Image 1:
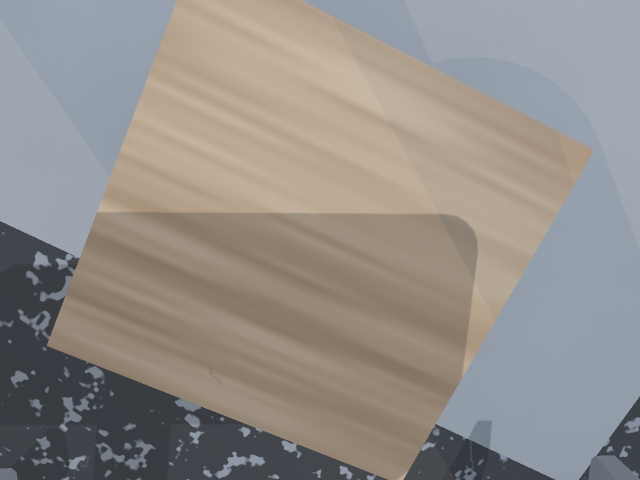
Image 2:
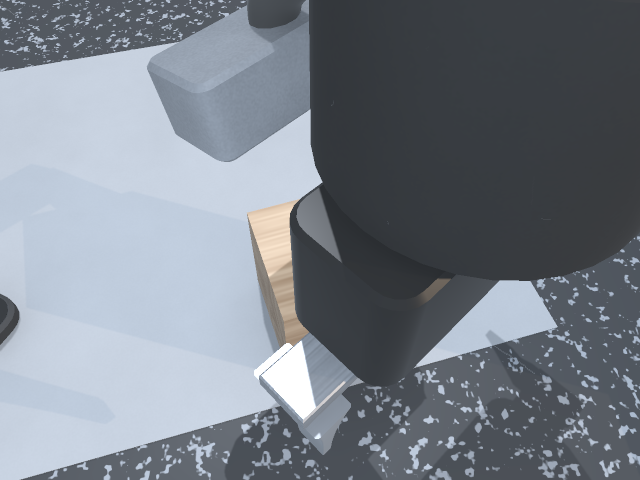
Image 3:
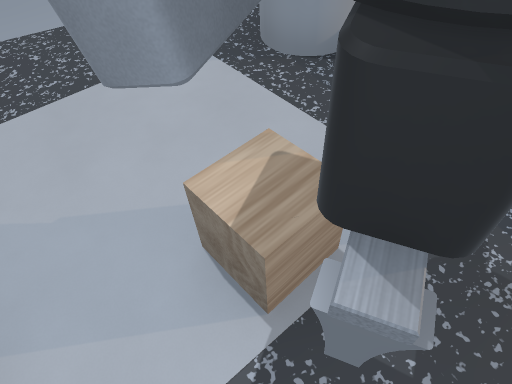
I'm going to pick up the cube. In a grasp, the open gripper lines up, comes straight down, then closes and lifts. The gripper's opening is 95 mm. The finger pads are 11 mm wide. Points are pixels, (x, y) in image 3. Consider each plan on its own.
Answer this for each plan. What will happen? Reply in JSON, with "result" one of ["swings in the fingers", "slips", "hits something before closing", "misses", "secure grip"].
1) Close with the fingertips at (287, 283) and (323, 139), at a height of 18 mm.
{"result": "hits something before closing"}
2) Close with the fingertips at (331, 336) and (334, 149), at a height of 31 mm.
{"result": "slips"}
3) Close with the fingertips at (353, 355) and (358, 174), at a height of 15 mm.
{"result": "slips"}
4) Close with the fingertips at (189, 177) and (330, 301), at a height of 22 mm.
{"result": "secure grip"}
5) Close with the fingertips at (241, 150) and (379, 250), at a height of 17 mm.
{"result": "secure grip"}
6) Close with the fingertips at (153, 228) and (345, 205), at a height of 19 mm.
{"result": "secure grip"}
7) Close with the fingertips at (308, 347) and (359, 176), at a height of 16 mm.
{"result": "slips"}
